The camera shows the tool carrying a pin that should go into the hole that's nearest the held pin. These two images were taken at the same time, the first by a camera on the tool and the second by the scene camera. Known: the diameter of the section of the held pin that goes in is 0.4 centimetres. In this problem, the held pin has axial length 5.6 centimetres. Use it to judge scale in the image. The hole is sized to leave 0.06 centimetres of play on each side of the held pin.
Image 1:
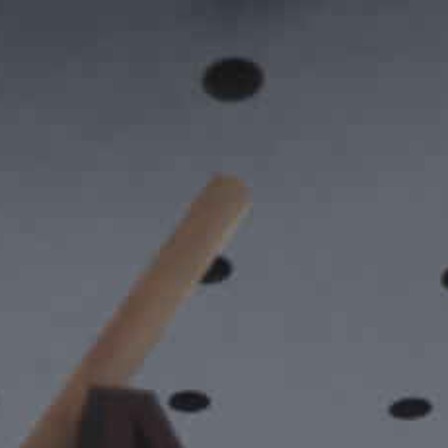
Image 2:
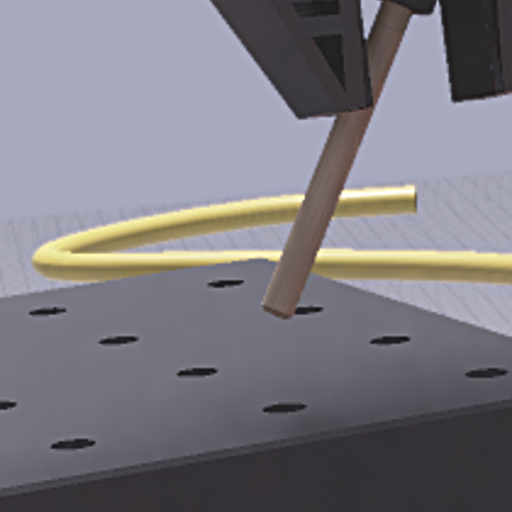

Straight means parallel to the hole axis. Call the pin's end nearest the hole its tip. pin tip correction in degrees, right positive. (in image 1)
-29
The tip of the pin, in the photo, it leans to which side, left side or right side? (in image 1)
right
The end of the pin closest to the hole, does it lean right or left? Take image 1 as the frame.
It leans right.
